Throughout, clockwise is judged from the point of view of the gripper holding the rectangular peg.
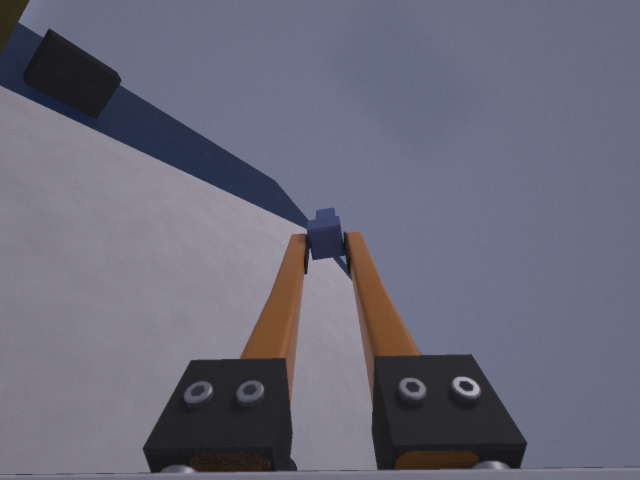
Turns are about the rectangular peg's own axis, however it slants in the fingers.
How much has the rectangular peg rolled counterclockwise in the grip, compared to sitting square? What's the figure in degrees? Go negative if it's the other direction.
7.8
